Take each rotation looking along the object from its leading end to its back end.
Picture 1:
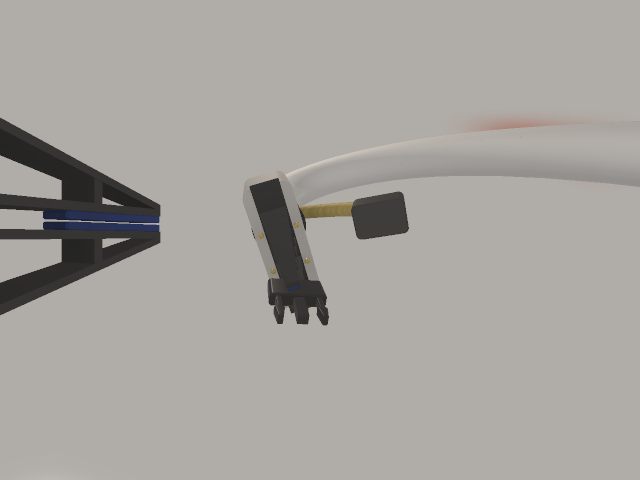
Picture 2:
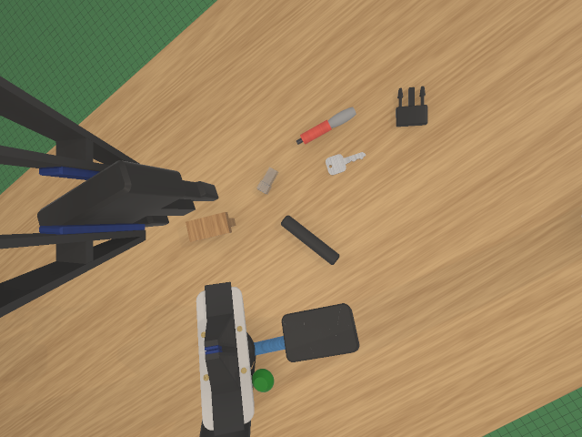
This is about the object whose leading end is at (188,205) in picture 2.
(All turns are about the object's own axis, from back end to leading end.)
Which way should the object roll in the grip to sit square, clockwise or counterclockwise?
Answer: counterclockwise
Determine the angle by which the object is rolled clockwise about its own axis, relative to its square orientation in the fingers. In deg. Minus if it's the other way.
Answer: 23
